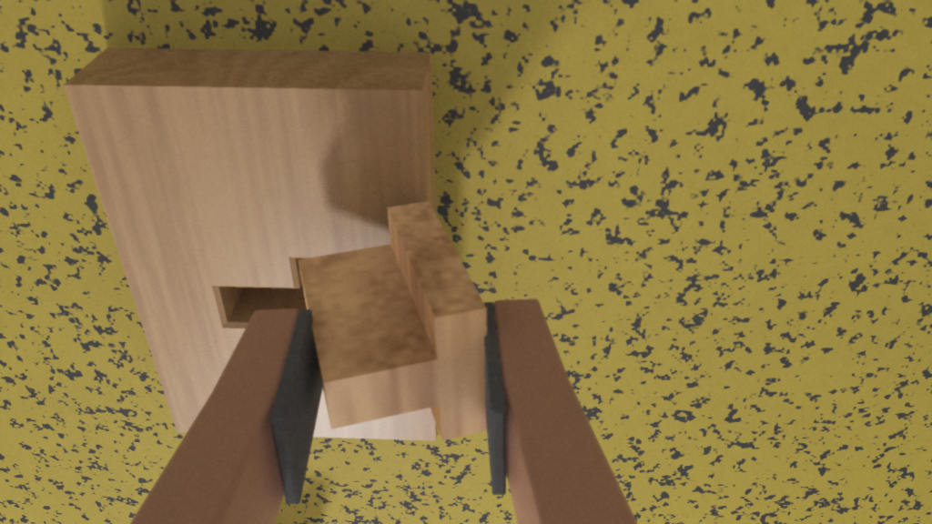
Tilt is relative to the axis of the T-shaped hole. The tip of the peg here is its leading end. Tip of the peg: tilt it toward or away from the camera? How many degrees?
Toward, 10°

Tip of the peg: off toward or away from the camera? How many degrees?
Away, 10°

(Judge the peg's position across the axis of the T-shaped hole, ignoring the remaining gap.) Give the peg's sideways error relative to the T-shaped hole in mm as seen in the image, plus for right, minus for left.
+15 mm

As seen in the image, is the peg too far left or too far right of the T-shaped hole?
Too far right

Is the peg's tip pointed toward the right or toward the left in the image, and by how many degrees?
Toward the left, 17°

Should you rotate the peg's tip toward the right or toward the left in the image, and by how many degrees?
Toward the right, 17°

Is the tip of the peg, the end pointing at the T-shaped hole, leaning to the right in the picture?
No

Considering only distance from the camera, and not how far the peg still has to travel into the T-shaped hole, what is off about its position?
It is too close to the camera

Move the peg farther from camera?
Yes
